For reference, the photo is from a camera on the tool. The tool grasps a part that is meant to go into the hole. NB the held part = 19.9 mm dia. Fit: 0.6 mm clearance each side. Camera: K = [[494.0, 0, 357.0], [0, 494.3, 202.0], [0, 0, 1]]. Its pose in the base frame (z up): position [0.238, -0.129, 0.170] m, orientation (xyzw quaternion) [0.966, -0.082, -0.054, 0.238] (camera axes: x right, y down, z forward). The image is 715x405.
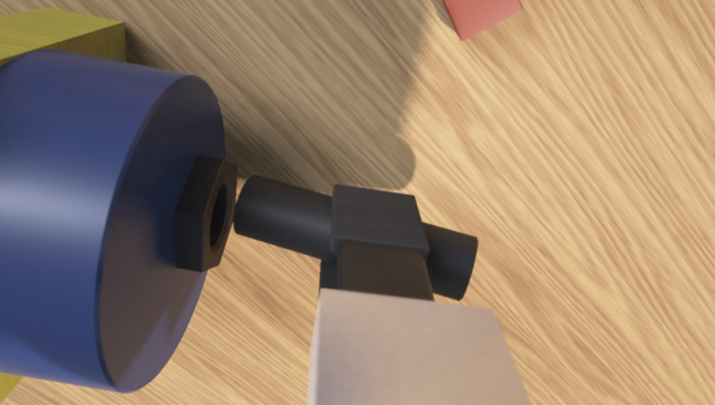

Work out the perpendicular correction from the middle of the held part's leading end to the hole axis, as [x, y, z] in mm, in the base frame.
[-1.6, -4.4, 1.8]
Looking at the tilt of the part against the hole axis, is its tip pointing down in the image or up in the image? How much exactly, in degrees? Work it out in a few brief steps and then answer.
Tip at [247, 204]
50 mm back along its center line: [399, 248]
If it were straight, that would be at [401, 232]
The difference has a component of 16.5 px down in the image
At about 3.21 px/mm, that's 16.5 / 3.21 = 5.1 mm
Its back end leans asin(5.1 / 50) = 6° that way, so its tip points up in the image
=> up, 6°
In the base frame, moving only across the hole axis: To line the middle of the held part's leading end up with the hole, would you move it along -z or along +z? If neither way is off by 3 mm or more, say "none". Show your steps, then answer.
Move down in the image ≈ 4.9 mm, along [-0.30, -0.80, 0.52]
Move farther from the camera ≈ 0.9 mm, along [-0.18, -0.49, -0.85]
z: 4.9 × 0.52 + 0.9 × -0.85 = 1.8 mm
=> none
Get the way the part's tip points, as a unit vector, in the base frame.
[-0.92, 0.35, -0.19]
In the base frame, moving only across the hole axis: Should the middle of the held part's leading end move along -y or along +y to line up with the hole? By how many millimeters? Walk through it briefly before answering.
Move down in the image ≈ 4.9 mm, along [-0.30, -0.80, 0.52]
Move farther from the camera ≈ 0.9 mm, along [-0.18, -0.49, -0.85]
y: 4.9 × -0.8 + 0.9 × -0.49 = -4.4 mm
=> -y, 4.4 mm
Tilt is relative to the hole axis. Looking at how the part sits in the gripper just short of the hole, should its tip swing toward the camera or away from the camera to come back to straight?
Its tip should swing 9° toward the camera.
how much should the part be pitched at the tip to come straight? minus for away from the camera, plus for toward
+9°
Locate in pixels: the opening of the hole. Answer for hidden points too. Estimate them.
[221, 215]
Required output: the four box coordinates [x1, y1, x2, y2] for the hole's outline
[210, 183, 231, 248]
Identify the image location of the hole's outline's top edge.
[228, 183]
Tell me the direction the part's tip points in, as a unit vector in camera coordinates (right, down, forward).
[-0.95, -0.27, 0.14]
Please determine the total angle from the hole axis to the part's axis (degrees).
11°
